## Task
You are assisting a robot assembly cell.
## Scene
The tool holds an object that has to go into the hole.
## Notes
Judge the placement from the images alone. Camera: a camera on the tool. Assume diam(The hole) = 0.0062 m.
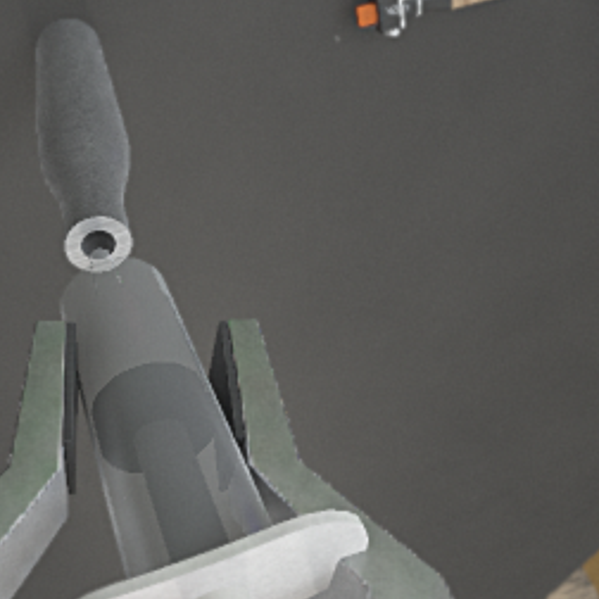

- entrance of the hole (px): (98, 245)
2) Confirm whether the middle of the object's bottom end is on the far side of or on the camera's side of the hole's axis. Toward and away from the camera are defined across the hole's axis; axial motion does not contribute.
far side
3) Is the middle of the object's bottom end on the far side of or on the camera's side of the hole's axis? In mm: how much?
1.2 mm to the far side
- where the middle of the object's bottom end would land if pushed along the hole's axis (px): (98, 250)
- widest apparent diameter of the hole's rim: 35 px
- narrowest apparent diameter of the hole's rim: 29 px
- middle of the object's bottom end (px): (99, 257)
